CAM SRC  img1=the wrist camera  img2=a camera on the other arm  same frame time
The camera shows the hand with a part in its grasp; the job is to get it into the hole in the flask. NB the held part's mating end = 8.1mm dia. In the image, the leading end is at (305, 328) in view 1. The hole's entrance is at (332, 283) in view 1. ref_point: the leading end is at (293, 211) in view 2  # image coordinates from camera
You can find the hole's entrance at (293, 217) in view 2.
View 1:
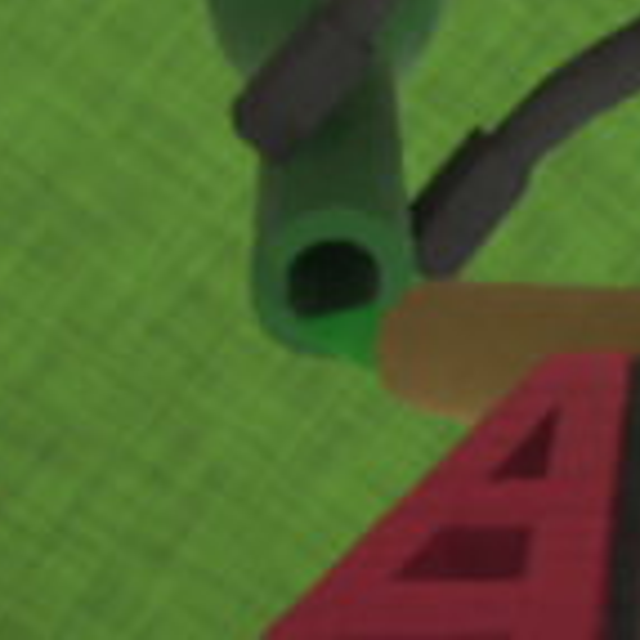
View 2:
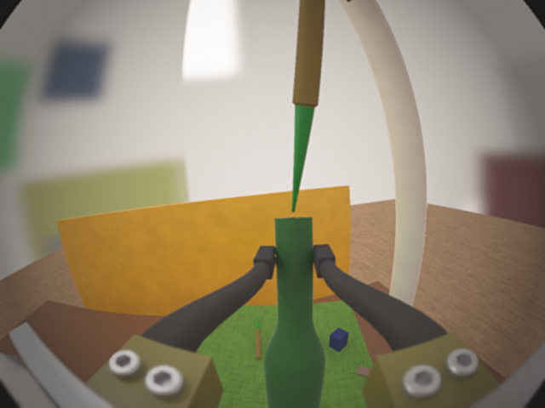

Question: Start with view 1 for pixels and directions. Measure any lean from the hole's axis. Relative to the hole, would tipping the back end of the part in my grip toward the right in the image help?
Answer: No

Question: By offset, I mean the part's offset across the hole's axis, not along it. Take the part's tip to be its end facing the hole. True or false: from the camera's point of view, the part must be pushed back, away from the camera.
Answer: False

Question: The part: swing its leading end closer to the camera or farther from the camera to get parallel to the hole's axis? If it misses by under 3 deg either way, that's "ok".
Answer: Closer
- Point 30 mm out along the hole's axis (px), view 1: (335, 462)
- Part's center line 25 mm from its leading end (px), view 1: (365, 336)
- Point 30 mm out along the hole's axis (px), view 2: (290, 151)
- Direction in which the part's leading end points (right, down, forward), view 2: [-0.07, 0.88, 0.47]
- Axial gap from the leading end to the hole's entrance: 2.7 mm
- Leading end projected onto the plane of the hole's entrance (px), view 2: (293, 217)
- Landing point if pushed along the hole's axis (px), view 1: (305, 313)

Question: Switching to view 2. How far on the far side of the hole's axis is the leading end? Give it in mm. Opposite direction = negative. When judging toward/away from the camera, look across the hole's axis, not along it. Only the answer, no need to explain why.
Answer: 4.2
